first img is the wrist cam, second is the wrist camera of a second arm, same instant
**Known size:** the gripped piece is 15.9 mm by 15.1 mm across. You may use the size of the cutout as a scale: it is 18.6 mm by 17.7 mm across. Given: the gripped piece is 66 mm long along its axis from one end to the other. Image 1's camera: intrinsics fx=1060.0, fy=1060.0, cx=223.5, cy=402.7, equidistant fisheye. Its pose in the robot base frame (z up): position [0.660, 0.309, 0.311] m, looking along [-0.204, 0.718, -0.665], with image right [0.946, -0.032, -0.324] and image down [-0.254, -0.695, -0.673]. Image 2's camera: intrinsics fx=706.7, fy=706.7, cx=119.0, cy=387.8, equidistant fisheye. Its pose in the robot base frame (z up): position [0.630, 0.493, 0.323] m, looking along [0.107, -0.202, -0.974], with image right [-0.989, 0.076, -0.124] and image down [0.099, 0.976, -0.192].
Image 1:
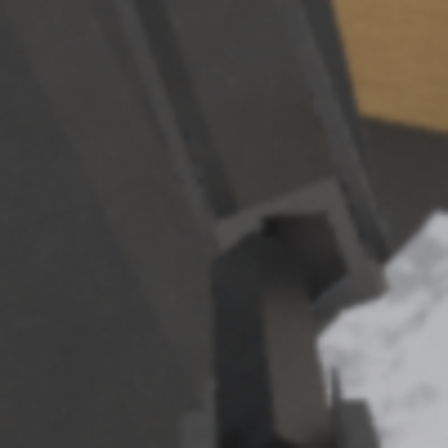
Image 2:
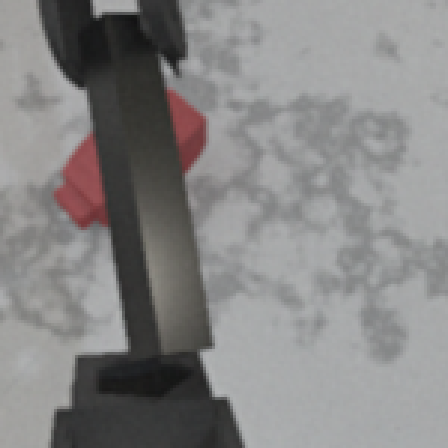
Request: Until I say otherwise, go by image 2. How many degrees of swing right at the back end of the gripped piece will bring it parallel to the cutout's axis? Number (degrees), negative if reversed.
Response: 6
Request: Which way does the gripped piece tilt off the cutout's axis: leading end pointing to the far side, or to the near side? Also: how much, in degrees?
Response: 25° to the near side
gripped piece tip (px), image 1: (255, 271)
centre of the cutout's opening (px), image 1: (295, 260)
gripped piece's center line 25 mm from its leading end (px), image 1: (263, 336)
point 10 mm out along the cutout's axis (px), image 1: (285, 262)
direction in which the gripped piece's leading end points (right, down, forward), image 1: [-0.02, -0.52, 0.85]
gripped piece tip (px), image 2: (175, 355)
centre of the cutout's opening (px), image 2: (139, 375)
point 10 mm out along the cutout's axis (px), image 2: (136, 324)
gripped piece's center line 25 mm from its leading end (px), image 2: (153, 221)
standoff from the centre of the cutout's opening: 3.7 mm
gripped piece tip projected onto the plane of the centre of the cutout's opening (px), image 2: (176, 373)
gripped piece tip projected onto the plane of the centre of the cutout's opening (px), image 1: (259, 270)
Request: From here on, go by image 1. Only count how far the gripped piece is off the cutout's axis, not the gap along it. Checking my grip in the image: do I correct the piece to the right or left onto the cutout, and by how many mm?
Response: Right, 6.6 mm
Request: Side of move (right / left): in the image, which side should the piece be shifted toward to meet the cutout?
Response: Right
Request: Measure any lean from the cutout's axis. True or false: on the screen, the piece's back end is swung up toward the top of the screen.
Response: False
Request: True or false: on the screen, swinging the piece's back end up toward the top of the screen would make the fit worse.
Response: False
